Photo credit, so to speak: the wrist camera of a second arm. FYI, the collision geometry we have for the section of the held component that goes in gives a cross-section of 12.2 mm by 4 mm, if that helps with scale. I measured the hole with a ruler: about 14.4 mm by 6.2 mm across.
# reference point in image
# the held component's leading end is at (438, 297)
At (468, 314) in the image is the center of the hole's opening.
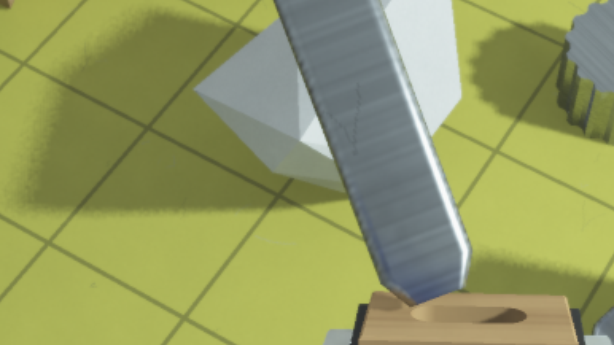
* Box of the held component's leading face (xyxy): [410, 286, 465, 307]
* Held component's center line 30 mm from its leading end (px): (351, 64)
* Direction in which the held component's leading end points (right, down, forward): [0.35, 0.93, 0.07]
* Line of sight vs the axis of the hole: 71 deg
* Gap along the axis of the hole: 2 mm
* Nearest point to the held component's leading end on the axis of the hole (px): (469, 299)
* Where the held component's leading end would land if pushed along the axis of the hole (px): (437, 312)
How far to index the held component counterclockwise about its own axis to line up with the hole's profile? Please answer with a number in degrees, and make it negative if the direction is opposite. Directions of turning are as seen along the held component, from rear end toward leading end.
-7
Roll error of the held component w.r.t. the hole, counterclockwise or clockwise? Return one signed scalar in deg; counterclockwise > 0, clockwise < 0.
7
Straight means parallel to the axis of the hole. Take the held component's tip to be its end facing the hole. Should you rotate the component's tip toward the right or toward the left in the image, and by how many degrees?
Toward the left, 22°
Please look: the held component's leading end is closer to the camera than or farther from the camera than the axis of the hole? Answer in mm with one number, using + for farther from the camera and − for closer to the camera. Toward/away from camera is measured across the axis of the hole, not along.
1
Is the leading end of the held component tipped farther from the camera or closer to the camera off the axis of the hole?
Closer
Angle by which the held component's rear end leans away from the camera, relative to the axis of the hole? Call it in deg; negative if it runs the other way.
18
